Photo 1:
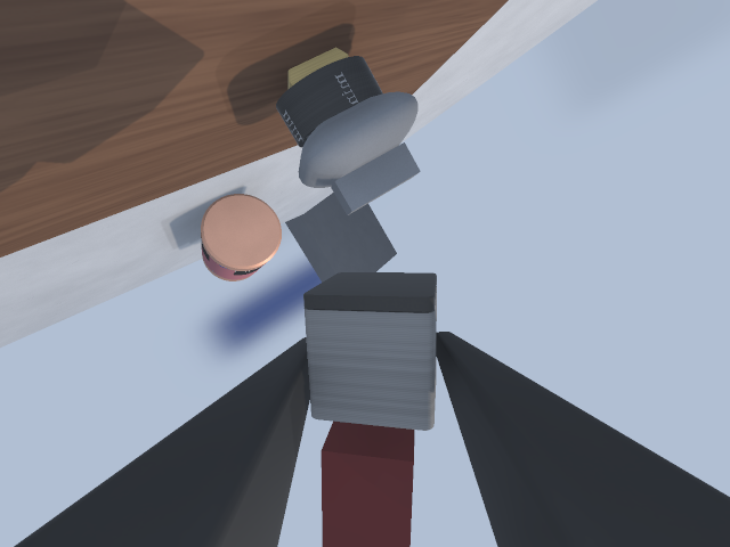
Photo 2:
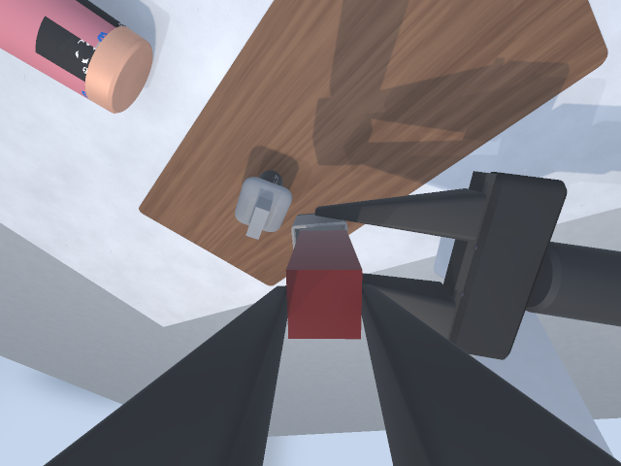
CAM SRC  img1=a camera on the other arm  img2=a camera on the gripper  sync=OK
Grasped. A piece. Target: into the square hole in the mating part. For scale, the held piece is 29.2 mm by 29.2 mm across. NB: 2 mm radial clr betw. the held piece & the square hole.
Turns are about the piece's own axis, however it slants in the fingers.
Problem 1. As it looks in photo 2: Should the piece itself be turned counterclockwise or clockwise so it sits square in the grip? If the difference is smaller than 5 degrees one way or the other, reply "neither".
neither

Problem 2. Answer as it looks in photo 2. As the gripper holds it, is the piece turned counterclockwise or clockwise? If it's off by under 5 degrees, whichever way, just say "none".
none
